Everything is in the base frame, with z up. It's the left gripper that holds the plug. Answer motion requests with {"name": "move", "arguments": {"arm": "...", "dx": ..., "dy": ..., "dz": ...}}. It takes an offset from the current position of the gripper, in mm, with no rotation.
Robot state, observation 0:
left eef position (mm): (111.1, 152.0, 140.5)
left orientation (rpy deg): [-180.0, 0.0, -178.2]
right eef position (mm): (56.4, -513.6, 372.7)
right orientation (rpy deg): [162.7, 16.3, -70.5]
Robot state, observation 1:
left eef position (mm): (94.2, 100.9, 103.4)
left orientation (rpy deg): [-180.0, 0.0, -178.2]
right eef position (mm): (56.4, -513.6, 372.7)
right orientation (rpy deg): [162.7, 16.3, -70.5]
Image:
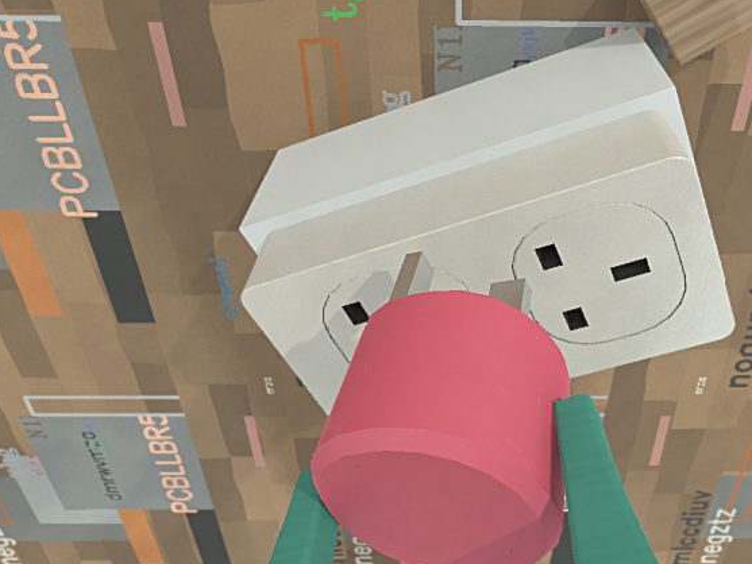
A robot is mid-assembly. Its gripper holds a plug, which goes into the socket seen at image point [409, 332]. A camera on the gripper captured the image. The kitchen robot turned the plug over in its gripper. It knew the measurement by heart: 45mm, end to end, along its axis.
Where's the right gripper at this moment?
(56.4, -513.6, 372.7)
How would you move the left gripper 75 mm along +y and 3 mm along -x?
{"name": "move", "arguments": {"arm": "left", "dx": -3.0, "dy": 75.0, "dz": 0.0}}
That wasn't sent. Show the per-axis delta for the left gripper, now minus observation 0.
(-16.9, -51.1, -37.1)
